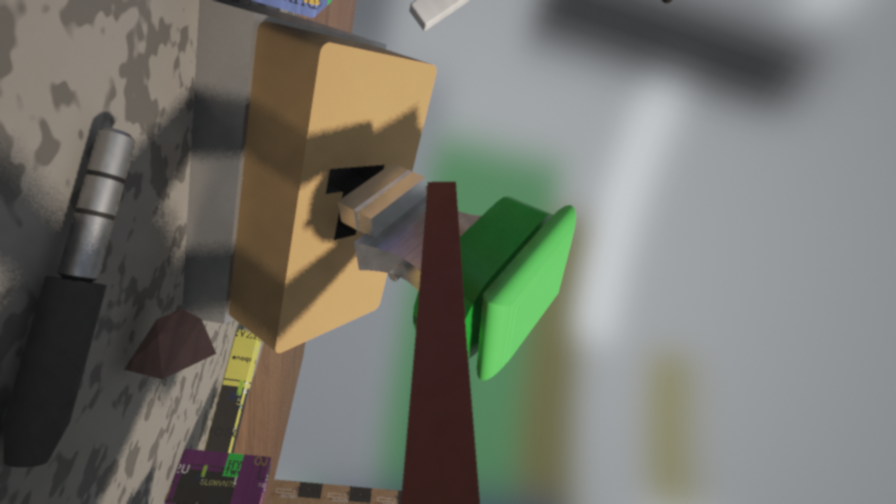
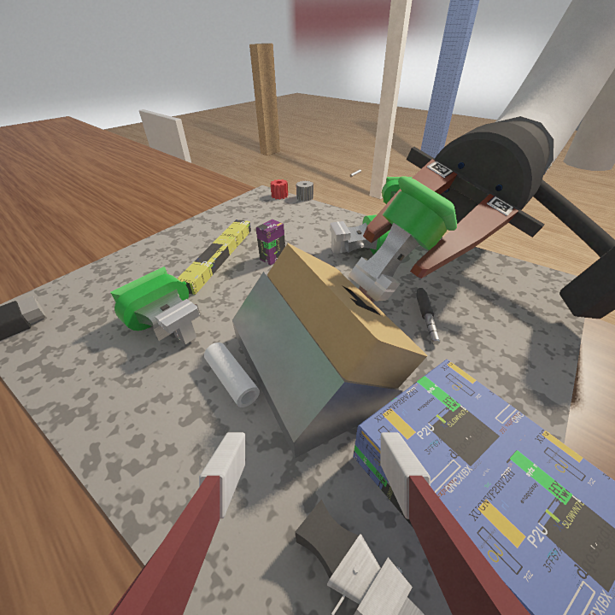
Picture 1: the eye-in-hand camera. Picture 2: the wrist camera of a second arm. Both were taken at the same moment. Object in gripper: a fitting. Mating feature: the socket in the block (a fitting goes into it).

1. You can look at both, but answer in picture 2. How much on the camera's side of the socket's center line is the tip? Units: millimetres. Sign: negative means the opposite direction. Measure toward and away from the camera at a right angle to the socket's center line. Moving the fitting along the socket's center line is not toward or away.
-0.1
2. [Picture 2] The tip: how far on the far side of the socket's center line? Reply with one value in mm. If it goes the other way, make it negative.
0.1
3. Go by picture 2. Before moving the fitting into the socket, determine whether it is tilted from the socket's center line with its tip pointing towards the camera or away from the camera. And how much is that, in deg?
away, 1 degree
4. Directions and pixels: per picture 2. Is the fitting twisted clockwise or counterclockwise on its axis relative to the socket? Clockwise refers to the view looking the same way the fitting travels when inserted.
counterclockwise
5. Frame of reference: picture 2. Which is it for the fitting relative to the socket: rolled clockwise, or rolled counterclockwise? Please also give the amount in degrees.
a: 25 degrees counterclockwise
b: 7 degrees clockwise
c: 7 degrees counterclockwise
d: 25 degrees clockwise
a
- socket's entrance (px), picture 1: (351, 203)
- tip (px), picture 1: (369, 212)
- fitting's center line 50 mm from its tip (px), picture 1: (494, 275)
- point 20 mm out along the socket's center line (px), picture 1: (395, 226)
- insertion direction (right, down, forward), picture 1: [-0.80, -0.42, 0.42]
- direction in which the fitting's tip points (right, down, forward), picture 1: [-0.81, -0.41, 0.41]
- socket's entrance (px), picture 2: (357, 298)
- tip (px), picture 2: (365, 288)
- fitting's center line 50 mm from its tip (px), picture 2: (417, 221)
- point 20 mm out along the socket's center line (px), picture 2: (376, 273)
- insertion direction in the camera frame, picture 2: [-0.56, 0.78, 0.28]
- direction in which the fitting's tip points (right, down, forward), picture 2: [-0.56, 0.77, 0.30]
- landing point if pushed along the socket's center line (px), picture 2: (357, 298)
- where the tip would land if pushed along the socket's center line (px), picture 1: (351, 203)
